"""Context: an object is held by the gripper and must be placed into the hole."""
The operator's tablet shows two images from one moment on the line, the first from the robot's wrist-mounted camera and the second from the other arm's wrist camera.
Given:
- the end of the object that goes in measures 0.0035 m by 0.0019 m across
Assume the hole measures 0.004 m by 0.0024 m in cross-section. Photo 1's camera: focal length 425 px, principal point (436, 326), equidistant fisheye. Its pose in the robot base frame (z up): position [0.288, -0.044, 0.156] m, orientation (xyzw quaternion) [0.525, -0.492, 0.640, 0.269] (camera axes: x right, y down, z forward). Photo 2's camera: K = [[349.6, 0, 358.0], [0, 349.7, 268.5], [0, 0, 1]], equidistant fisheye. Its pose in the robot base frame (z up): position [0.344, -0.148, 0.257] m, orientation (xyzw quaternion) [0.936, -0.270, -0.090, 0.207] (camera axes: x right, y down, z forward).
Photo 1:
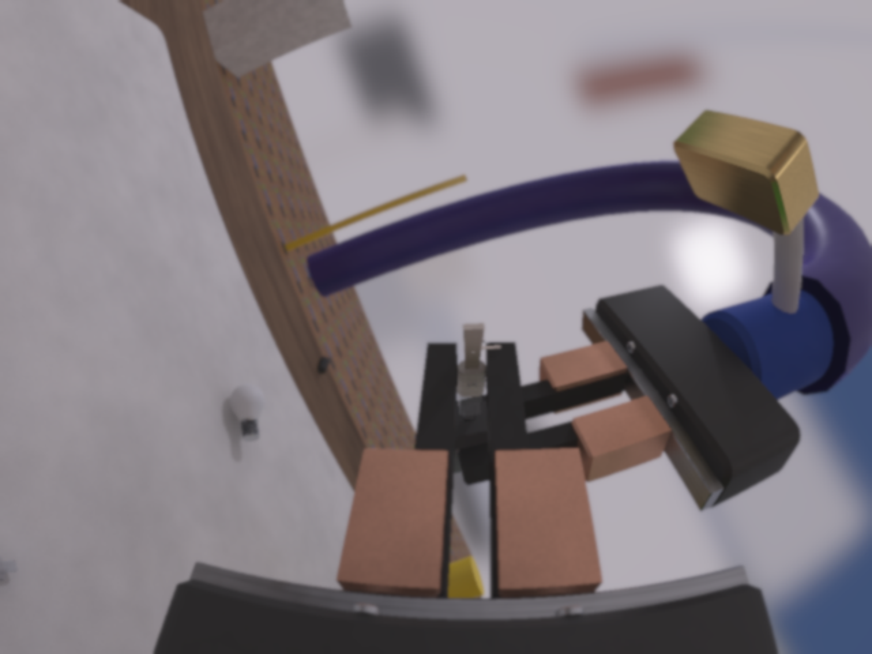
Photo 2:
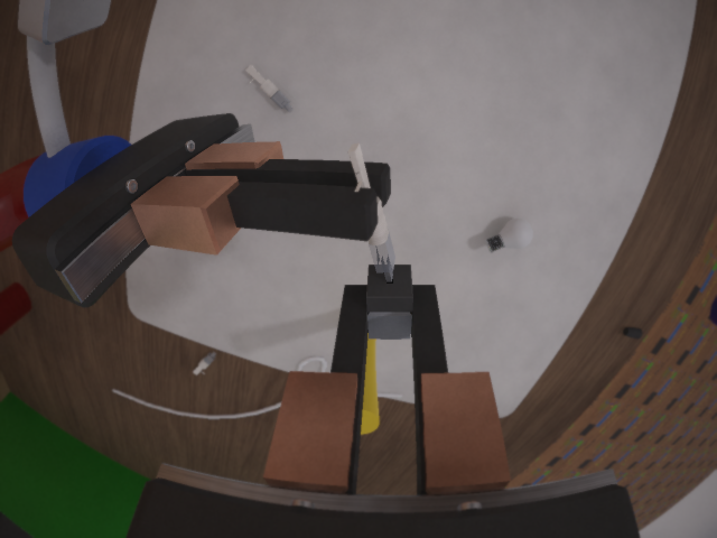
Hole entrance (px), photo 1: (469, 418)
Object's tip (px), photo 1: (469, 417)
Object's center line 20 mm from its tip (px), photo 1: (470, 385)
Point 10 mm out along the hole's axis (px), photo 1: (469, 398)
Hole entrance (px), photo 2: (389, 279)
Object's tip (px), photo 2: (389, 278)
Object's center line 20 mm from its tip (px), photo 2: (377, 230)
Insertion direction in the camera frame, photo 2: [0.06, 0.76, 0.64]
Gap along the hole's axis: 0.3 mm
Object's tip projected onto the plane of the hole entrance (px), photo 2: (389, 279)
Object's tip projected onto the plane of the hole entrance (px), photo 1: (469, 418)

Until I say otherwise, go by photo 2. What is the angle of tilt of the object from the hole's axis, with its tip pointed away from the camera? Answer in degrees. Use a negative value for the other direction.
-0.5

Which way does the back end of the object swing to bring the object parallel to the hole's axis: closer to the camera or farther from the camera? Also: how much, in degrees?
0.5 degrees closer

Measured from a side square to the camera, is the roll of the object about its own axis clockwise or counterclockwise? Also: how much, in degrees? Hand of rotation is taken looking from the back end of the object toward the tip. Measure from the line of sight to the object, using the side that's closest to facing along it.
Hard to tell from this view: somewhere between 34.0 degrees clockwise and 4.0 degrees counterclockwise. A closer look or another angle would help.

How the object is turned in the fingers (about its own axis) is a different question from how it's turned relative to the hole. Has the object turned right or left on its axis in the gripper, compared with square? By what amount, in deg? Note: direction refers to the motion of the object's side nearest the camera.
Can't tell exactly from this view: probably between 22.0 degrees left and 12.0 degrees right. I'd look again from closer, or from another side.

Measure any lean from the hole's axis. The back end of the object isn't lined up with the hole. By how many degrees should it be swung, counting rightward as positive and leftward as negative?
+11.1°

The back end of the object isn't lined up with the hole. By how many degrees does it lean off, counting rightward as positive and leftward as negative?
-11.1°

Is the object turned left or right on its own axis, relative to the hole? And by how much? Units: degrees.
Unclear from this view: probably between 27.0 degrees left and 7.0 degrees right. I'd look again from closer, or from another side.

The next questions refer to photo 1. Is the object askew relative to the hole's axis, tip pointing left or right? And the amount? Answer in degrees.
1.9 degrees left

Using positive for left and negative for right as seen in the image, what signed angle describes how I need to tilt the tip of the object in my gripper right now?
-1.9°
